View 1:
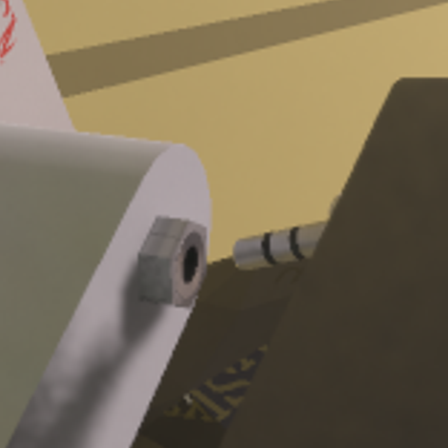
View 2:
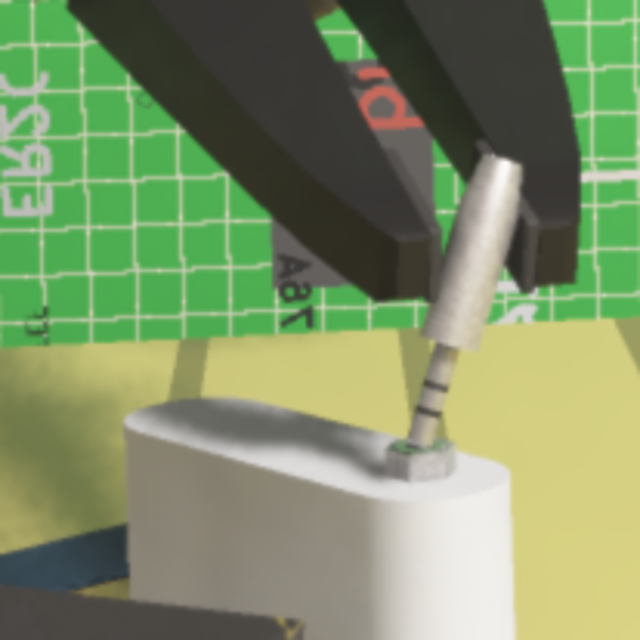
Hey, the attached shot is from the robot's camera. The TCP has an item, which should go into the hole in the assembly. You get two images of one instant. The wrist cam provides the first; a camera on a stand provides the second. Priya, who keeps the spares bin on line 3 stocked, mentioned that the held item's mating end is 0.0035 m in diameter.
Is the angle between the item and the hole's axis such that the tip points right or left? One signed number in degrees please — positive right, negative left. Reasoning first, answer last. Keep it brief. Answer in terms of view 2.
Tip at [418, 445]
30 mm back along its center line: [482, 226]
If it were straight, that would be at [410, 221]
The difference has a component of 72.2 px right
At about 7.51 px/mm, that's 72.2 / 7.51 = 9.6 mm
Its rear end leans asin(9.6 / 30) = 19° that way, so its tip points left
Answer: -19

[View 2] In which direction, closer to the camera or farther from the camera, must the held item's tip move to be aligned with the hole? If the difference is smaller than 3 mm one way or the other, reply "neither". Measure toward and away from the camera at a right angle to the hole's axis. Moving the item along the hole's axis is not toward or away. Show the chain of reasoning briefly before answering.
View 2: tip at [418, 445], hole at [420, 445]
View 1: tip at [238, 255], hole at [189, 264]
Let g be the gap along the axis, d the offset away from view 2's camera, and s the offset to the right in view 2
s ≈ -0.2 mm
In view 2 it looks 0.1 mm out along the axis: 0.97 g + 0.26 d = 0.1
In view 1 it looks 5.1 mm out along the axis: 0.92 g - 0.39 d - 0.1 s = 5.1
Solving: g = 2.2 mm, d = -7.8 mm
Answer: farther

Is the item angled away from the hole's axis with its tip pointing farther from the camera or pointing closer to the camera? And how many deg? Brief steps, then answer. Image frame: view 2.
If it were straight, the item would be seen about 75° from end-on
It's seen about 83° from end-on
Its rear end leans 83 - 75 = 8° farther from the camera, so its tip points closer to the camera
Answer: closer, 8°
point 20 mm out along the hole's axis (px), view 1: [367, 290]
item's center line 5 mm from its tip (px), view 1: [276, 247]
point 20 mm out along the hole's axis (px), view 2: [415, 299]
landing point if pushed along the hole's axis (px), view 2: [418, 461]
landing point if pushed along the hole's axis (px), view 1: [220, 252]

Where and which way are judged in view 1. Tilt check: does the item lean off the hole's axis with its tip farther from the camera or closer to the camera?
farther
